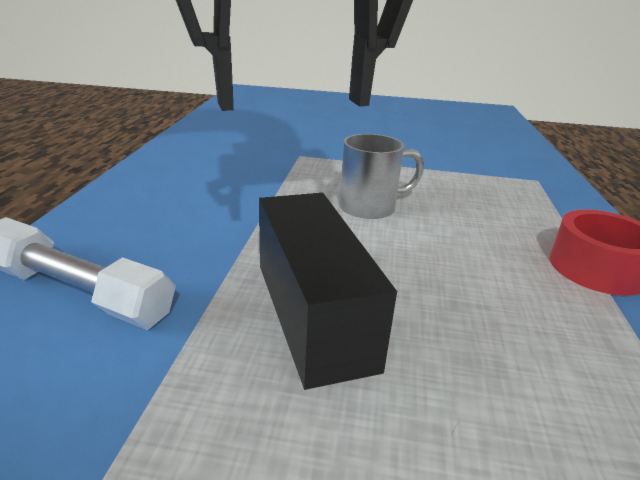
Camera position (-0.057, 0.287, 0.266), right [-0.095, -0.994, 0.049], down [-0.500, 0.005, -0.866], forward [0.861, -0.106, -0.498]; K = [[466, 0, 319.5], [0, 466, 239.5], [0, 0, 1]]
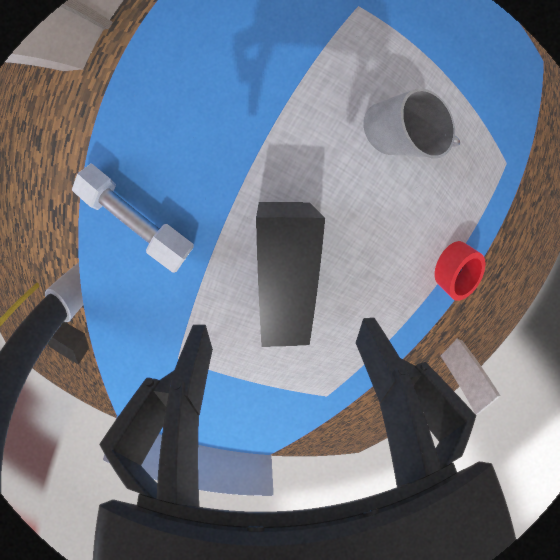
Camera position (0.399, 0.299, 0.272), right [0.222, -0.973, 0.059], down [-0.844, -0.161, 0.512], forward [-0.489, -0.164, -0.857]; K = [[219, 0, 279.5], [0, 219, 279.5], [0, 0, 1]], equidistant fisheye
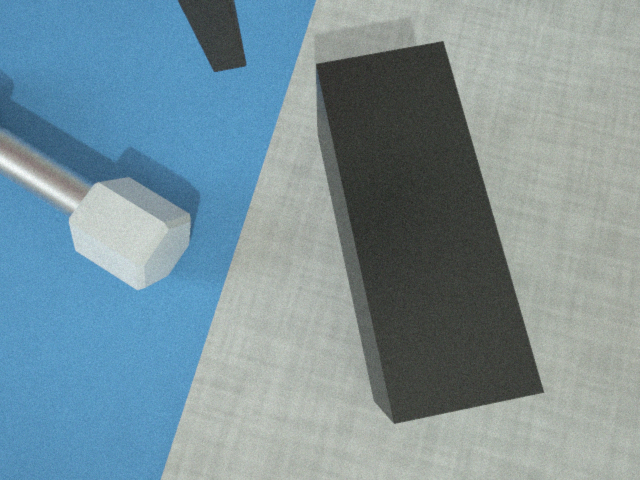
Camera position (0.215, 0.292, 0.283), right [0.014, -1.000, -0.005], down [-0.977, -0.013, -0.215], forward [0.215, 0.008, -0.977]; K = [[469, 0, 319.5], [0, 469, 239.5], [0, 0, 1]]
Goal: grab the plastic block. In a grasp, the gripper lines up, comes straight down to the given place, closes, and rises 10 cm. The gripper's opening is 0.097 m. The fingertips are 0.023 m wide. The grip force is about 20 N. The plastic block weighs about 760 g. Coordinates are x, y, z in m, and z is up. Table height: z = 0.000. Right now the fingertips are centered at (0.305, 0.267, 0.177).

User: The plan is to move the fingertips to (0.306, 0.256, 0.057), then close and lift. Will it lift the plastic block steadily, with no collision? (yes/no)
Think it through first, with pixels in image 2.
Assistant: Open fingertips: (243, 257) and (330, 256)
Their height above the table: 0.057 m
Way in: clear.
The fingers overlap it by 0.021 m from their tips.
Width at the pads: 0.063 m
Once gripped, the pads press on it head-on.
Weight: about 760 g
Center of mass: (285, 276), 0.034 m horizontally from the middle of where it's gripped
The pads can hold that.
Answer: yes

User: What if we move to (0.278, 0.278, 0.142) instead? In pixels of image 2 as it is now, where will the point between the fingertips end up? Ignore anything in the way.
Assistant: (262, 327)

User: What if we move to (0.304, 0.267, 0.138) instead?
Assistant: (281, 301)

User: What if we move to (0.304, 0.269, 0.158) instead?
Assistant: (281, 317)

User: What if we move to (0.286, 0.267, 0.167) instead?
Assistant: (278, 345)
